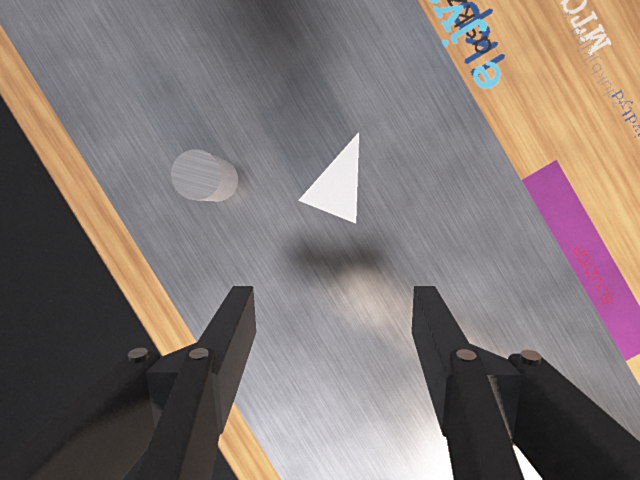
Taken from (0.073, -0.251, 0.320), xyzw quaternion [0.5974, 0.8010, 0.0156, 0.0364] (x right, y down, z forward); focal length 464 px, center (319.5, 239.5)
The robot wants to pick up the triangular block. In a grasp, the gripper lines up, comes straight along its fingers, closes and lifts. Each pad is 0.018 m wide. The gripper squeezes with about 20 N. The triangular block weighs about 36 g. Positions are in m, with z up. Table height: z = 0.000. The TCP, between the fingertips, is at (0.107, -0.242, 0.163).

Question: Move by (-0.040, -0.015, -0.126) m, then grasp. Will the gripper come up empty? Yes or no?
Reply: No

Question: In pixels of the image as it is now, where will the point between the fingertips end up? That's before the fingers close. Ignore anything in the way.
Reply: (330, 194)
